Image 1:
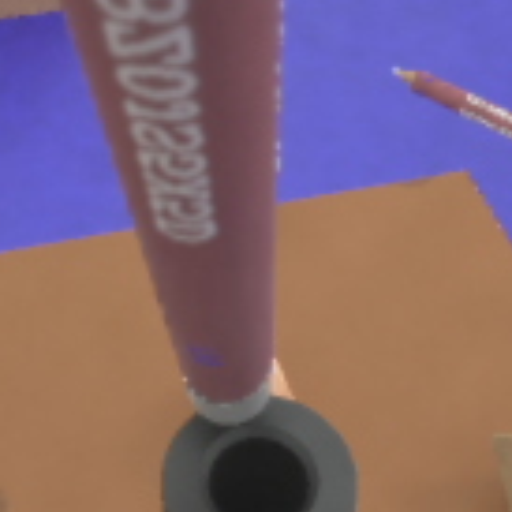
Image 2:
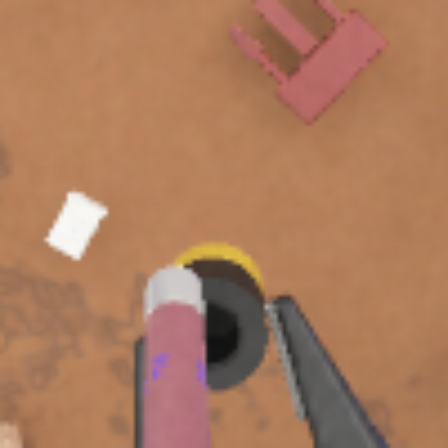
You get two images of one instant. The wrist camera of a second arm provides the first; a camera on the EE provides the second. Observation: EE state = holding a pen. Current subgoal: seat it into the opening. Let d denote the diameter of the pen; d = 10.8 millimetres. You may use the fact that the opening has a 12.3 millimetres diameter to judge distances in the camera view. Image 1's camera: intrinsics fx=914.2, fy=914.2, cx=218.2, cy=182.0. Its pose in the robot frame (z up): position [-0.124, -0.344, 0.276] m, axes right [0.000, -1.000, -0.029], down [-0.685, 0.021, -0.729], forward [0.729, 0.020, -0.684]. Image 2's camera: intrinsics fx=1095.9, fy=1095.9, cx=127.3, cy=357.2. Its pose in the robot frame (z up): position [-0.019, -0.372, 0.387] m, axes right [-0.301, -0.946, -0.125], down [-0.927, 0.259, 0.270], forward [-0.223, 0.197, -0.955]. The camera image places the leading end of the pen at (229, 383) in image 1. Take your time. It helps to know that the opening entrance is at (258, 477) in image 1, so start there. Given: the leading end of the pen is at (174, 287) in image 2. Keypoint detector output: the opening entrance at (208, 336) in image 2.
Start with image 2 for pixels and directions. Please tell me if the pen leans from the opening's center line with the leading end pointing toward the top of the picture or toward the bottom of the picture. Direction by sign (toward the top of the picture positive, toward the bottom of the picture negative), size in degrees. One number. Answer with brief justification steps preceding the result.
Leading end at (174, 287)
30 mm back along its center line: (175, 379)
If it were straight, that would be at (164, 322)
The difference has a component of 59.7 px toward the bottom of the picture
At about 5.64 px/mm, that's 59.7 / 5.64 = 10.6 mm
Its tail end leans asin(10.6 / 30) = 21° that way, so its leading end points toward the top of the picture
Answer: 21
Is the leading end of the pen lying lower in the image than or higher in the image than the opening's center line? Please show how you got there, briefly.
Leading end at (174, 287), opening at (208, 336)
Gap along the axis ≈ 2.3 mm
Pushed straight in, it lands at (174, 285)
Its miss has a component of 50.4 px toward the top of the picture
Scale that way ≈ 4.92 px/mm
Offset = 50.4 / 4.92 = 10.2 mm
Answer: Higher
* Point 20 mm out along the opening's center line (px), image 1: (264, 380)
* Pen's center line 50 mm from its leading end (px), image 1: (207, 231)
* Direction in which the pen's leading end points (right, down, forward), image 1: [0.05, 0.44, 0.90]
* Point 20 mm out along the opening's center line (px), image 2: (205, 362)
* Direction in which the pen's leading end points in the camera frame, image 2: [0.03, -0.59, 0.81]
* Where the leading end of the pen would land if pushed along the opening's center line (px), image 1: (229, 393)
